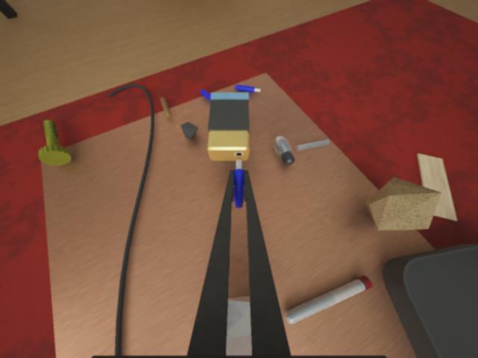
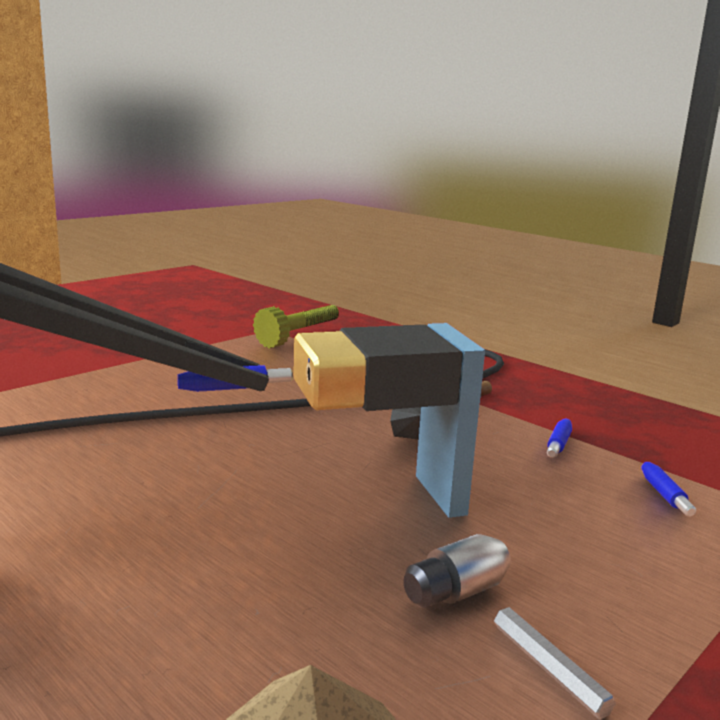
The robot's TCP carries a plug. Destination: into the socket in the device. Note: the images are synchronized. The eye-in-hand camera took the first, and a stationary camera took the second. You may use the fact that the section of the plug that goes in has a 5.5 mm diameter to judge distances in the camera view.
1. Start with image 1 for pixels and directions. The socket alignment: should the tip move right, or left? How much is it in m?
0.0000 m
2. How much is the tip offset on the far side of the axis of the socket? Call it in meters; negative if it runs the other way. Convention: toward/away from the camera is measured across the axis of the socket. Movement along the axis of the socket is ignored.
-0.0001
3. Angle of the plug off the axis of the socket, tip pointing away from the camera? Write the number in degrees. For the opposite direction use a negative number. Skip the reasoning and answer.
0
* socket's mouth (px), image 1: (238, 154)
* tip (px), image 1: (239, 160)
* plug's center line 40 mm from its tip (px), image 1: (238, 201)
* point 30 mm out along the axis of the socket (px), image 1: (238, 183)
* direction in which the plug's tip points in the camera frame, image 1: [0.00, -0.91, 0.41]
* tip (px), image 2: (292, 374)
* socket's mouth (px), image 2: (309, 373)
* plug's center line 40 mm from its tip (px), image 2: (190, 380)
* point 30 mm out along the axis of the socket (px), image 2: (234, 378)
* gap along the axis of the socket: 0.0070 m
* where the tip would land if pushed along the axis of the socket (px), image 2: (309, 373)
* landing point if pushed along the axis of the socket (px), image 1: (239, 154)
